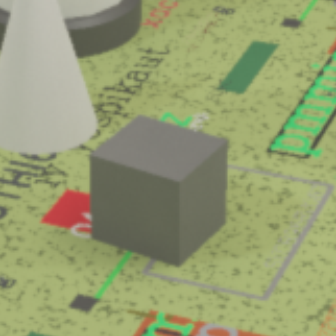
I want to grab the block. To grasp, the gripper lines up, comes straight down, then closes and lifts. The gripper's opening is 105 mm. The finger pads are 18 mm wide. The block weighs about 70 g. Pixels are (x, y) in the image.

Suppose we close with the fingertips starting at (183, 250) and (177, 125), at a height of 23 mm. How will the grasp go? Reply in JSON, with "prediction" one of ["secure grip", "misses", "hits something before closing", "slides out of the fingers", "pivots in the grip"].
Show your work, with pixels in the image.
Way in: clear.
The fingers overlap it by 19 mm from their tips.
Width at the pads: 51 mm
Once gripped, the pads press on it about 10° from head-on.
Weight: about 70 g
Center of mass: (158, 189), 10 mm horizontally from the middle of where it's gripped
The pads can hold that.
Answer: {"prediction": "secure grip"}
